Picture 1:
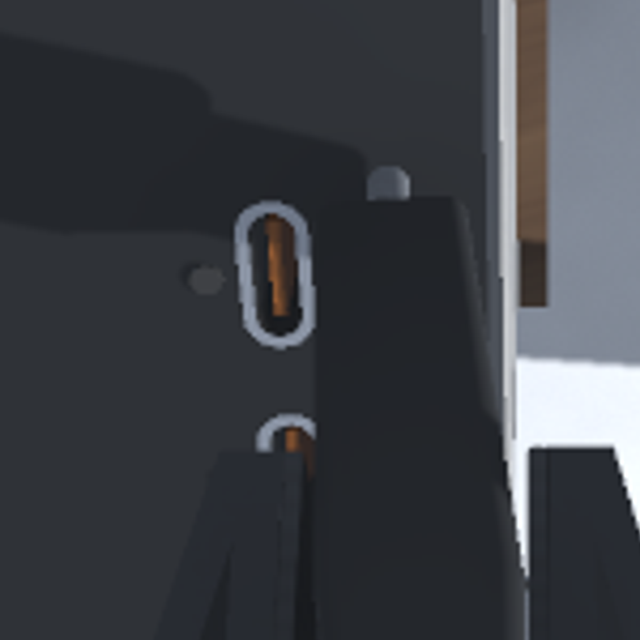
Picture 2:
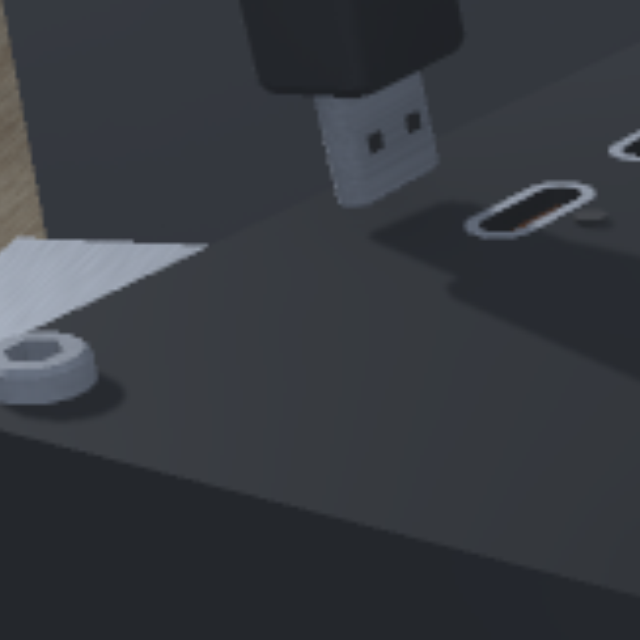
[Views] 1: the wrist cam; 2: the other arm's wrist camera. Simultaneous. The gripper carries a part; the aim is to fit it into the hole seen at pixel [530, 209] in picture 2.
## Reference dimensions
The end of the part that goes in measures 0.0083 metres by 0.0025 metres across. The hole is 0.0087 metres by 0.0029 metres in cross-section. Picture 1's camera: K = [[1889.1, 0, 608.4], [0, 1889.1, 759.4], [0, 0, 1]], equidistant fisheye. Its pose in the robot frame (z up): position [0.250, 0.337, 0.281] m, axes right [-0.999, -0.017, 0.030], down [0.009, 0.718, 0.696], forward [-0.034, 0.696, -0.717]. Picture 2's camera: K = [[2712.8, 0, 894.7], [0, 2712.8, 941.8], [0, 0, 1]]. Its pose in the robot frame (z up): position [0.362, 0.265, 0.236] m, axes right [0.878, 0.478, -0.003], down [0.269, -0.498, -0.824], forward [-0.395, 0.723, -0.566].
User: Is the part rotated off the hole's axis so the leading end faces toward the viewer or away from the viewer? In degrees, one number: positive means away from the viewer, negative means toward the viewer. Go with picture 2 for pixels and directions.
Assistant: -1
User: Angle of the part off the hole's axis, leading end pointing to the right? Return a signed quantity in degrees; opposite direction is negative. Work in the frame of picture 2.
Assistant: +6
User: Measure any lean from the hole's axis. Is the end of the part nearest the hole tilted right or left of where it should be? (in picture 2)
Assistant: right
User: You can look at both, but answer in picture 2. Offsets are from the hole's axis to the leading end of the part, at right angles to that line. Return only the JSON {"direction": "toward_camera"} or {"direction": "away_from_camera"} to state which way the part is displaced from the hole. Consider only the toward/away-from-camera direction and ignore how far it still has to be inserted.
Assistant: {"direction": "away_from_camera"}
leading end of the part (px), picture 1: (390, 227)
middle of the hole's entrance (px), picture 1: (275, 275)
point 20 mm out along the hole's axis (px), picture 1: (233, 462)
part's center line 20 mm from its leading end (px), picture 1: (402, 396)
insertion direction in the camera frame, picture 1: [-0.03, -0.70, 0.72]
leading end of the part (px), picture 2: (389, 186)
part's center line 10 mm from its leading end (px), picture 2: (353, 16)
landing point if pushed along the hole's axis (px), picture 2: (392, 209)
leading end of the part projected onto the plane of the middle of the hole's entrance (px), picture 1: (391, 216)
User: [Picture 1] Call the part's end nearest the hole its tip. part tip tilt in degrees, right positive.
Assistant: -5
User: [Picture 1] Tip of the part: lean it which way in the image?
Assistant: Right
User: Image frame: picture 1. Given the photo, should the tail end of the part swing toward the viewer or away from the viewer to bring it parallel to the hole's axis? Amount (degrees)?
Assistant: 4 degrees away
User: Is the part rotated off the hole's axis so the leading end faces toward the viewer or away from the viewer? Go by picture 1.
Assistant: away
